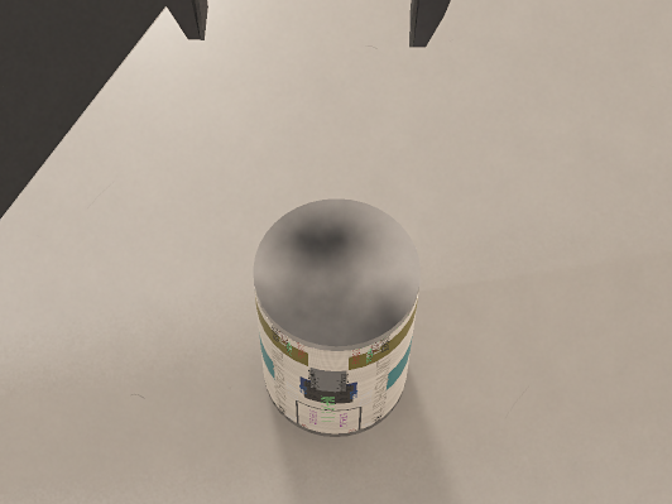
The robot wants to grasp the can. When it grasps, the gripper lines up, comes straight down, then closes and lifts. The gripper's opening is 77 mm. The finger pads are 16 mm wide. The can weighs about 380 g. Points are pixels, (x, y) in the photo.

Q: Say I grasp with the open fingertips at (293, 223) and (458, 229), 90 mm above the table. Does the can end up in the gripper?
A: No.
